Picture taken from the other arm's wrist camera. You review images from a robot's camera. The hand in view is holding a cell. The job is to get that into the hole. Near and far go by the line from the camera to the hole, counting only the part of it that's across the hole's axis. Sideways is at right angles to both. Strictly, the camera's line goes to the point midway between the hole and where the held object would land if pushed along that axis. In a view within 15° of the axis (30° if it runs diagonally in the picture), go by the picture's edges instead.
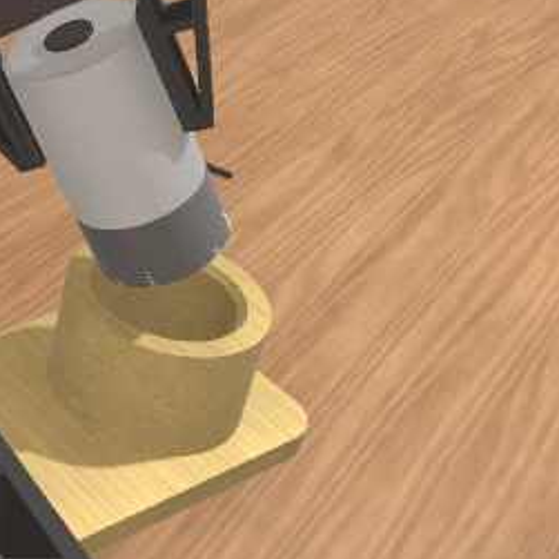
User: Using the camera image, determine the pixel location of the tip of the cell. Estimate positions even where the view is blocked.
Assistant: (162, 241)
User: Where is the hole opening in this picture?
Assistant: (167, 290)
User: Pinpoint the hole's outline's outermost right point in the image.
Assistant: (239, 311)
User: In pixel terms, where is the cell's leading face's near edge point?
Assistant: (156, 287)
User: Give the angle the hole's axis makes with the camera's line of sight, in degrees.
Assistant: 56 degrees
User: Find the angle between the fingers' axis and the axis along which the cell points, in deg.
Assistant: 0 degrees
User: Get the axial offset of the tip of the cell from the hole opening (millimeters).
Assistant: 16.2 mm
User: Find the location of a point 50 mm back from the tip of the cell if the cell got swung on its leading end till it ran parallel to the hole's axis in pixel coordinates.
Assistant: (208, 59)
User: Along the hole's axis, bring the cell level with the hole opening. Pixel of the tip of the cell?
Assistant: (149, 295)
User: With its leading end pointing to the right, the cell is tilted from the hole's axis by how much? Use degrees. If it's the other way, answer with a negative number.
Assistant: 29
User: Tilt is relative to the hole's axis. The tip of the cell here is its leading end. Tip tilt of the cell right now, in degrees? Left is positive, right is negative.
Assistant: -29°
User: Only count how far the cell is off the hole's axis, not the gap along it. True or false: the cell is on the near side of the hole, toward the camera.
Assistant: True
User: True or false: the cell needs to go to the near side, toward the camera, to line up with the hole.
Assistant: False
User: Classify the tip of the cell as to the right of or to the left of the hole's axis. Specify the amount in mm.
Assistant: Left, 4.0 mm
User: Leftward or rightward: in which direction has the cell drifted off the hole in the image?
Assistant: Leftward
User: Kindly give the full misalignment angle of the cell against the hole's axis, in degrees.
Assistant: 31 degrees
